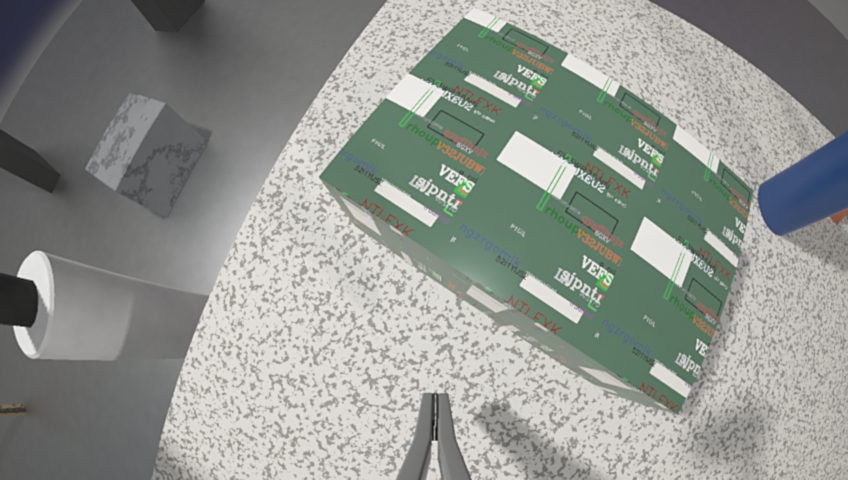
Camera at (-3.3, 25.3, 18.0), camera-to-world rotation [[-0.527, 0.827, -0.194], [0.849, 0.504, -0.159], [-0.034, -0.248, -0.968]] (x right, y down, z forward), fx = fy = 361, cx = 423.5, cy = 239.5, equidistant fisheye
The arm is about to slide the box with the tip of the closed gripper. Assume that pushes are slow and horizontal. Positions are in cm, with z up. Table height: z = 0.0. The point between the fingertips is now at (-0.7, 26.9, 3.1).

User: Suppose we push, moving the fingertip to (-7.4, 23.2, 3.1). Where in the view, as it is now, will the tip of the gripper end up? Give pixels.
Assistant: (442, 222)

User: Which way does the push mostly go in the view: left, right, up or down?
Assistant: up

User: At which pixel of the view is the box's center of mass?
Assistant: (557, 205)

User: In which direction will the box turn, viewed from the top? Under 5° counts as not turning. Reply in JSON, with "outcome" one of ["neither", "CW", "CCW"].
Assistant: {"outcome": "CW"}
